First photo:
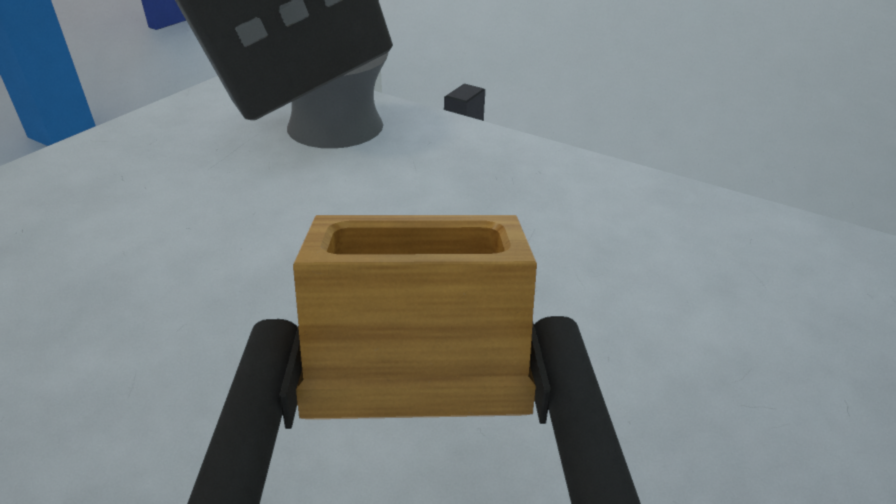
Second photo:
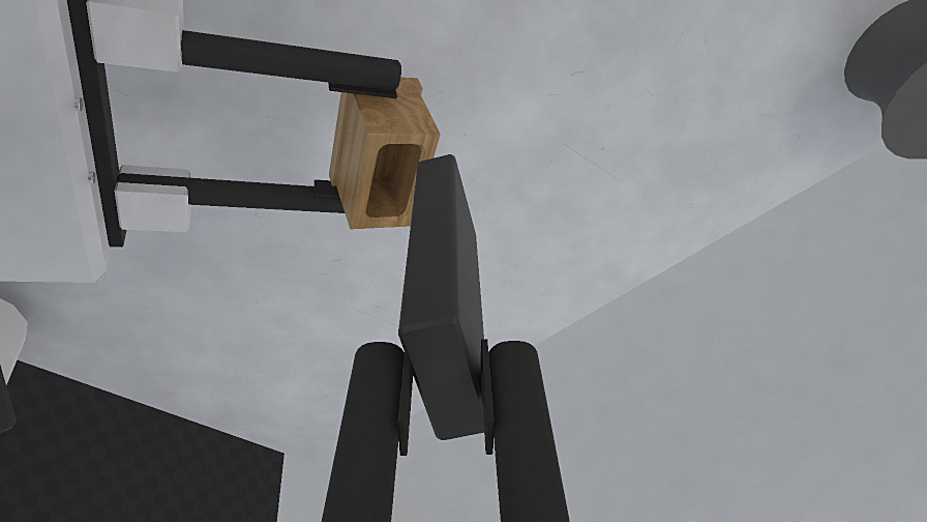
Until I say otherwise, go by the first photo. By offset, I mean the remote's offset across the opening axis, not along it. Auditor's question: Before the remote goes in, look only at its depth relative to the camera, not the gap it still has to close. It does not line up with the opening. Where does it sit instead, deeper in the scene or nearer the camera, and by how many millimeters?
Deeper in the scene, 8.9 mm
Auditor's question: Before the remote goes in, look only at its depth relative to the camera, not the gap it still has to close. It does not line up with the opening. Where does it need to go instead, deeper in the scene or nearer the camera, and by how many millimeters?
Nearer the camera, 8.9 mm
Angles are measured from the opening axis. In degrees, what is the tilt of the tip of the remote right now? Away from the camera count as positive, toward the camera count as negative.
+21°
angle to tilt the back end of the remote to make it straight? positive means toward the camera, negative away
-21°
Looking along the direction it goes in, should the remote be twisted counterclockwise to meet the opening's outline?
No.
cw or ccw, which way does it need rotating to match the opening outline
cw
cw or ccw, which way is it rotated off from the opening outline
ccw
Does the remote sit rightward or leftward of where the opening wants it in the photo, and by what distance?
Leftward, 21.7 mm
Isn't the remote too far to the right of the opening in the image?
No
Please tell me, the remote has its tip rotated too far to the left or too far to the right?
Too far to the right.
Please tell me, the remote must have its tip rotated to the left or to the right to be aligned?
To the left.
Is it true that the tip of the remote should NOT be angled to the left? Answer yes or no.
no
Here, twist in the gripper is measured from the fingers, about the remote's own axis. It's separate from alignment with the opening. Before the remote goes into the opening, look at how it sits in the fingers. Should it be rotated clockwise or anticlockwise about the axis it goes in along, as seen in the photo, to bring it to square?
It should be rotated clockwise.
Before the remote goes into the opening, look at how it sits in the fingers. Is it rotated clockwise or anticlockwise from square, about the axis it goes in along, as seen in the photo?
It's rotated anticlockwise from square.
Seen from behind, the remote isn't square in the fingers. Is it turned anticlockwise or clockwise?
anticlockwise
